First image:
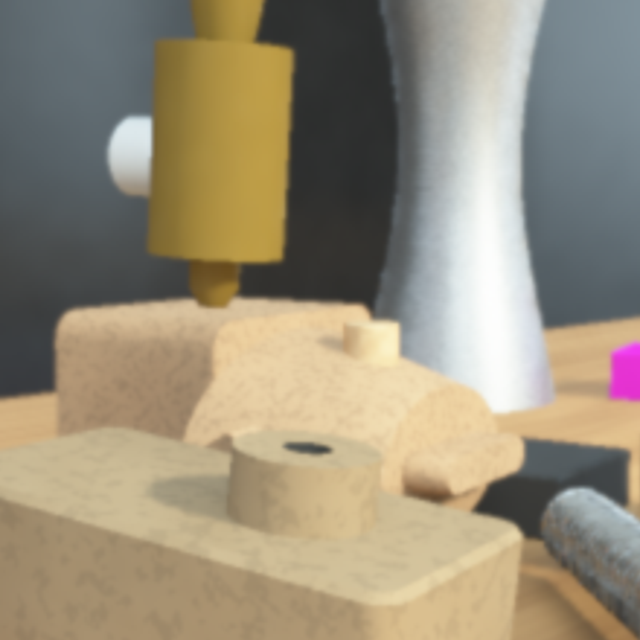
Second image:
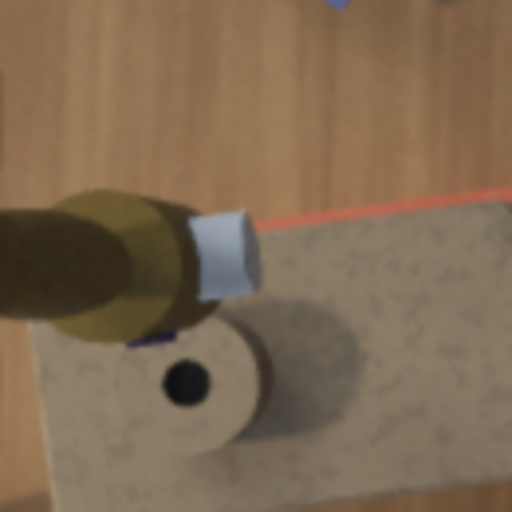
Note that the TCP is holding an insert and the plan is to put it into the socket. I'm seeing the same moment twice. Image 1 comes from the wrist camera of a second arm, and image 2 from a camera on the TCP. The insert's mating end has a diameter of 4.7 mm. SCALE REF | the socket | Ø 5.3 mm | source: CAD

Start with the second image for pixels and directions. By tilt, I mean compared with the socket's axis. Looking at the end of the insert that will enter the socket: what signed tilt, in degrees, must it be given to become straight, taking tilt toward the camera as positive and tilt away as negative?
3°
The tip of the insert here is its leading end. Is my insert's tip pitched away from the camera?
Yes.
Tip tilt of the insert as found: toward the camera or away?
As found, the tip is tilted 3° away from the camera.
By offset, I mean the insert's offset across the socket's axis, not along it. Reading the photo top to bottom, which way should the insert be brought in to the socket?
Toward the bottom
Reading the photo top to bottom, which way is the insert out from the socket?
Toward the top
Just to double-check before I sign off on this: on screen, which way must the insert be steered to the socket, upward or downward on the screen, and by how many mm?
Downward, 11.9 mm
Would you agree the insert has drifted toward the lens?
Yes
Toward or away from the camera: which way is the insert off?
Toward the camera
